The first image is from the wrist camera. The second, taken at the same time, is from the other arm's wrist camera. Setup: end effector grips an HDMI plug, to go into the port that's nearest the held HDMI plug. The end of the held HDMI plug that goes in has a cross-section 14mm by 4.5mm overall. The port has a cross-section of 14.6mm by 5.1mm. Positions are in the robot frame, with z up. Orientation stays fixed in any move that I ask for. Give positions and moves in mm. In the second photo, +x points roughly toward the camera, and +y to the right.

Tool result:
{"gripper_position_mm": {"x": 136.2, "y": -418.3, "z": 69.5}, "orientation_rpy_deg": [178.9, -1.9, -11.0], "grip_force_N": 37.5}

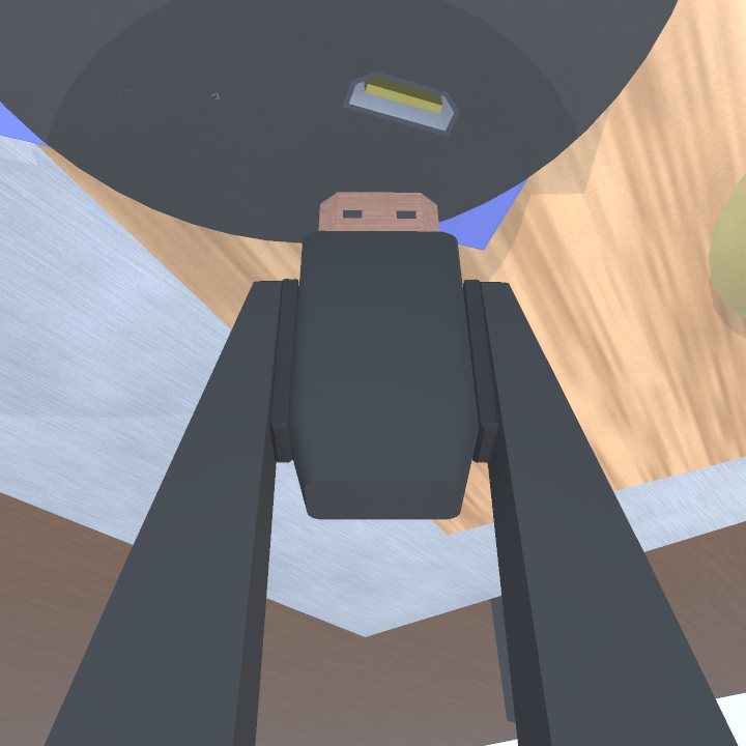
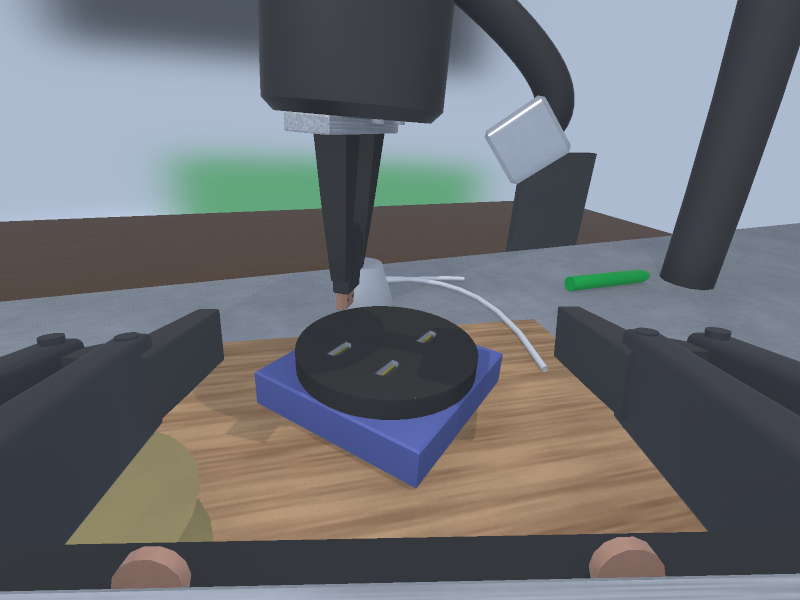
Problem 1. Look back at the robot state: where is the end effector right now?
{"x": 136.2, "y": -418.3, "z": 69.5}

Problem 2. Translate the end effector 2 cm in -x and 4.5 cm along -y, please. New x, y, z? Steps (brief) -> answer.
Now at {"x": 136.2, "y": -418.3, "z": 69.5}
Move by {"x": -20.0, "y": -45.0, "z": 0.0}
x: 136.2 - 20.0 = 116.2
y: -418.3 - 45.0 = -463.3
z: 69.5 + 0.0 = 69.5
=> {"x": 116.2, "y": -463.3, "z": 69.5}

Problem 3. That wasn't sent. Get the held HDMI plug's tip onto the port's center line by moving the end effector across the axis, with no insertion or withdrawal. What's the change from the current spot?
{"x": 4.4, "y": -1.6, "z": 0.0}

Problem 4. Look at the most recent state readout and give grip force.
37.5 N
